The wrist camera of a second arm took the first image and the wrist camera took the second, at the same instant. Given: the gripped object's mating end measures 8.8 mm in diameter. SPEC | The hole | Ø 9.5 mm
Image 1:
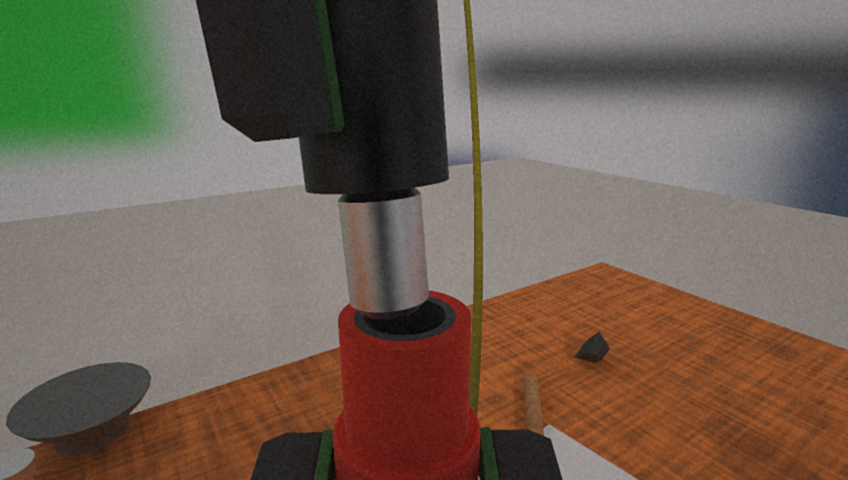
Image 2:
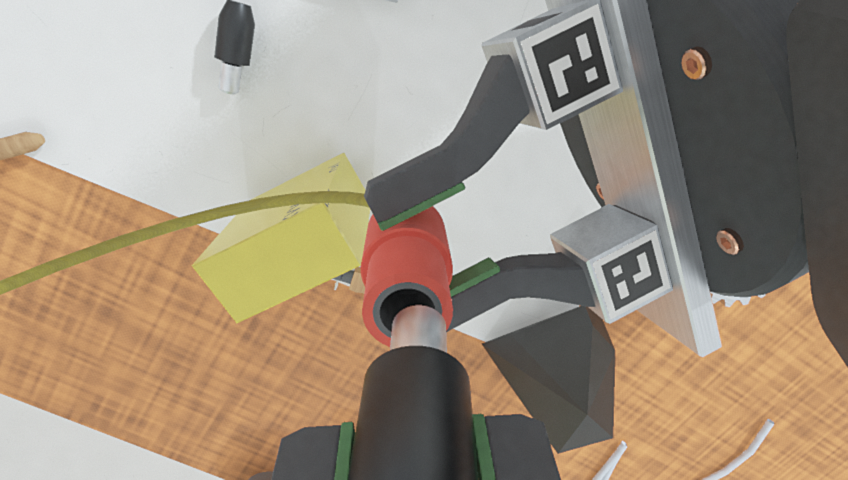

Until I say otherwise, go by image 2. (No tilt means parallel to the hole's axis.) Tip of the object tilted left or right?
Right
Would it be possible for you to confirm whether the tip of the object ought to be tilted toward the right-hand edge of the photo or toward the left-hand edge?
It ought to be tilted toward the left-hand edge.
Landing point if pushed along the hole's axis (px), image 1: (391, 321)
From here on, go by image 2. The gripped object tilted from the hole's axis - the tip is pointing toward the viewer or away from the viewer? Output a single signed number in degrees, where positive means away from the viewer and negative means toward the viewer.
-6
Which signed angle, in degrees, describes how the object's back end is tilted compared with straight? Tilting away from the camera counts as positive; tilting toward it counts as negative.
+6°
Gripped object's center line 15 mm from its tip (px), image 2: (416, 390)
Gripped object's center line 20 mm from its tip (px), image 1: (372, 125)
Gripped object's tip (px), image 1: (390, 308)
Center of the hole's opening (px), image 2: (407, 312)
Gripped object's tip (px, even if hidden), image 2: (419, 321)
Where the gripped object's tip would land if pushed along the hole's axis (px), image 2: (419, 316)
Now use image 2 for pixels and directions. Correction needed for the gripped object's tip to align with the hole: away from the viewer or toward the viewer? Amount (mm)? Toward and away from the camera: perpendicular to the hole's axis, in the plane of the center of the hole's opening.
1 mm toward
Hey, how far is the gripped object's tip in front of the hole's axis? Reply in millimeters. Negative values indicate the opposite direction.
-1
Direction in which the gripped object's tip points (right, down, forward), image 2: [0.02, -0.50, 0.87]
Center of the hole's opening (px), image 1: (404, 315)
